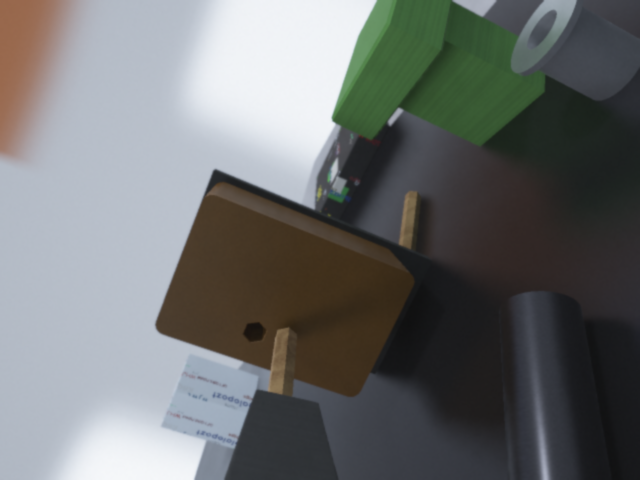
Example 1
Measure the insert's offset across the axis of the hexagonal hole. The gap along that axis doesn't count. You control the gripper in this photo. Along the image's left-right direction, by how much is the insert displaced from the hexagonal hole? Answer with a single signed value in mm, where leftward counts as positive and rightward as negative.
-10.9 mm
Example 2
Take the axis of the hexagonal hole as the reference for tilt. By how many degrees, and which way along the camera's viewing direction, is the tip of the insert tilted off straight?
11° toward the camera
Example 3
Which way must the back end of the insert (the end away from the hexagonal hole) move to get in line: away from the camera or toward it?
Toward it
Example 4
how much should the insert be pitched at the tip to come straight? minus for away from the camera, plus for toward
-11°
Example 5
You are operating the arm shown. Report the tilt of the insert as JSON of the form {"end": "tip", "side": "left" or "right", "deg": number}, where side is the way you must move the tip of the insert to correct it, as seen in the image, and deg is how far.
{"end": "tip", "side": "left", "deg": 5}
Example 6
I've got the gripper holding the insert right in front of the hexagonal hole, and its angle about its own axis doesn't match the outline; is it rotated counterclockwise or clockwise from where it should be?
It's rotated 8° counterclockwise from where it should be.
